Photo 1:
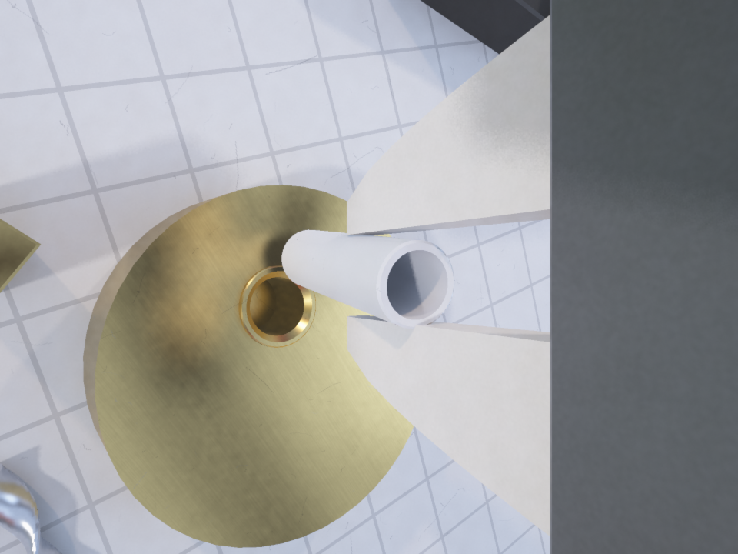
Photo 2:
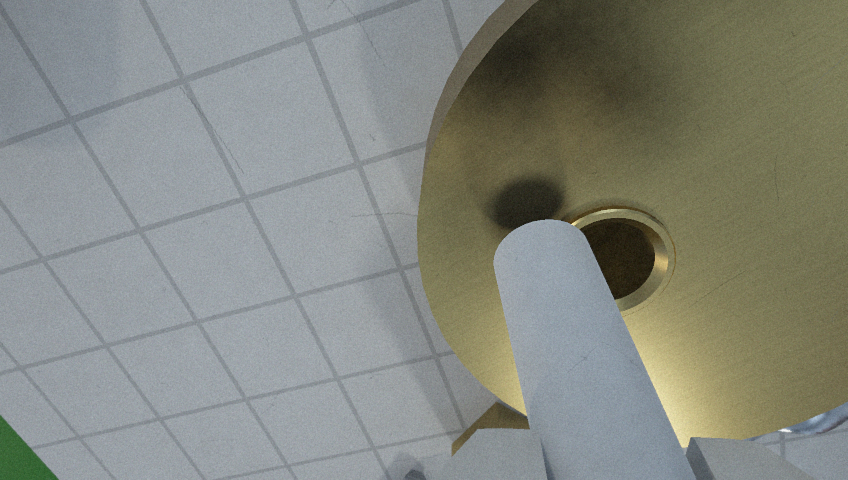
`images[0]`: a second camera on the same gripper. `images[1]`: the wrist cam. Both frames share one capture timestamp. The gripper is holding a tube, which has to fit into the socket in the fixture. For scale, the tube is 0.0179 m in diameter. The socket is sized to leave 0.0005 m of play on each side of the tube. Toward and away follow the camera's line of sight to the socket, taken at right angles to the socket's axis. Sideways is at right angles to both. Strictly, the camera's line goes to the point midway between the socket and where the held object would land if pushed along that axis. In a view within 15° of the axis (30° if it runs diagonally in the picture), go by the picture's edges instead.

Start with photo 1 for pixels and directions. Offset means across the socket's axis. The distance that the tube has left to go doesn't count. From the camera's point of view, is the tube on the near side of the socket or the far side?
The far side.

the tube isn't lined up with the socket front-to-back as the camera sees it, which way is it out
back, away from the camera

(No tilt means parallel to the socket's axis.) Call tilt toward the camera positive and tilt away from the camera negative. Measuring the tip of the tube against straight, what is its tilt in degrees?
-9°

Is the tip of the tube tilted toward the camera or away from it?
away

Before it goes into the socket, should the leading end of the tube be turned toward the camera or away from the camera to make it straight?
toward

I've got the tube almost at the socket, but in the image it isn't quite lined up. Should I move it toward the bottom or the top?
bottom

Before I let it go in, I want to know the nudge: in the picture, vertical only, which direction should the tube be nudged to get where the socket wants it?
Down

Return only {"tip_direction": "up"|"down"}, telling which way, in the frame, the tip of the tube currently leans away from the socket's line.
{"tip_direction": "up"}

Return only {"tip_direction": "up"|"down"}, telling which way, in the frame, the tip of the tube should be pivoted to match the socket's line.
{"tip_direction": "down"}
